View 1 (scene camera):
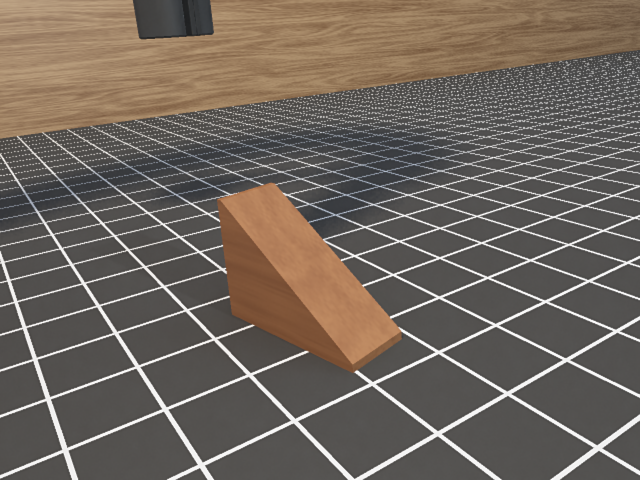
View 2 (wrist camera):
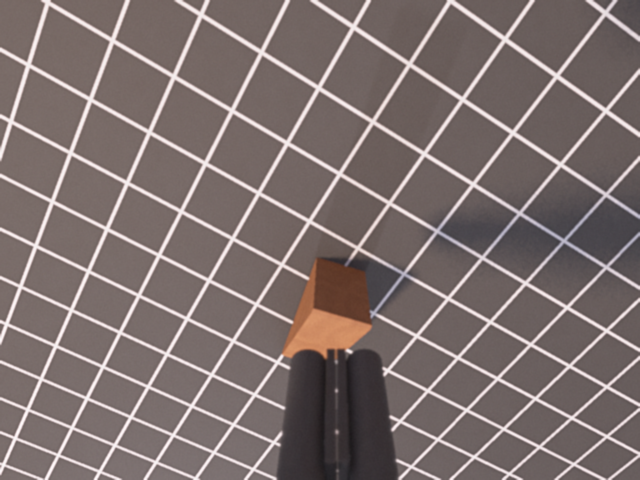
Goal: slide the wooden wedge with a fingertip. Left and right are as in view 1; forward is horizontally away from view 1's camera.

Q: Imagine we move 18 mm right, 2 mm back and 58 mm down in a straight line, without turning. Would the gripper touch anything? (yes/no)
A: yes
